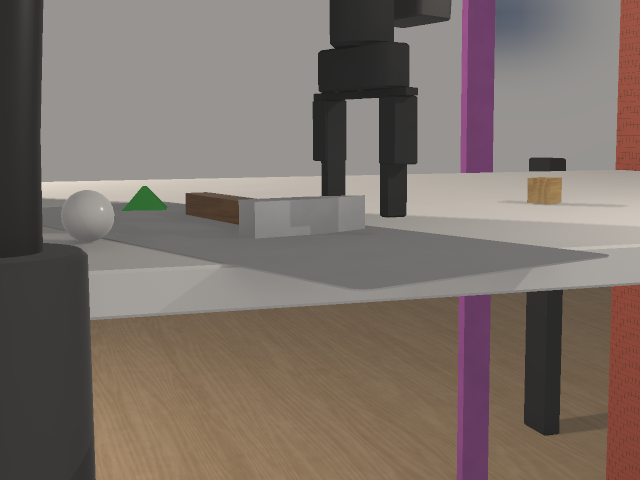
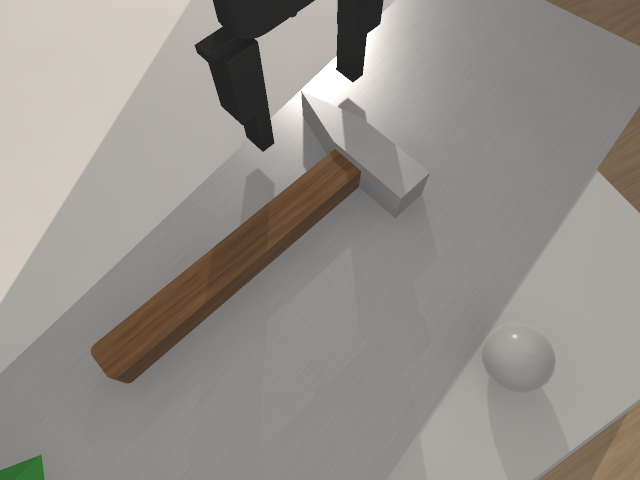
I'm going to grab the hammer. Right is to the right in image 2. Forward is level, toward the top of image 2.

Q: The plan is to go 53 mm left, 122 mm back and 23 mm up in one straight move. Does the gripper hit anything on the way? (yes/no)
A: yes
